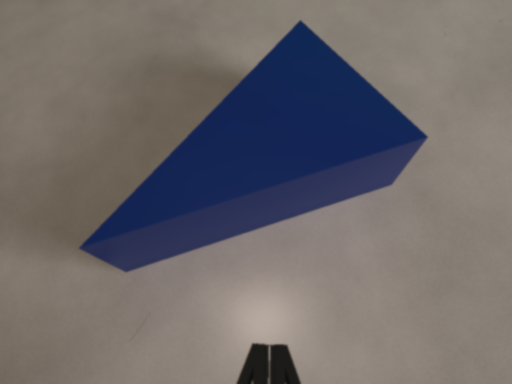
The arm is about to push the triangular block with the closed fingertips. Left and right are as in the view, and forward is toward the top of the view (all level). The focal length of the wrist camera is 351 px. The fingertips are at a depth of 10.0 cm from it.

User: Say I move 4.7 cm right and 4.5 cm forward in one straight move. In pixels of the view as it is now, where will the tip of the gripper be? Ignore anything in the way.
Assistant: (409, 199)

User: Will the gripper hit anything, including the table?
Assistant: No.

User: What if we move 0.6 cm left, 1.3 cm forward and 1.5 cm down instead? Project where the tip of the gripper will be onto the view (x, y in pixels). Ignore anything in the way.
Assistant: (252, 305)

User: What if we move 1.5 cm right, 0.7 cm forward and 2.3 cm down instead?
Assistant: (311, 325)

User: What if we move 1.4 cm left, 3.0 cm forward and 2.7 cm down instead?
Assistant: (232, 263)
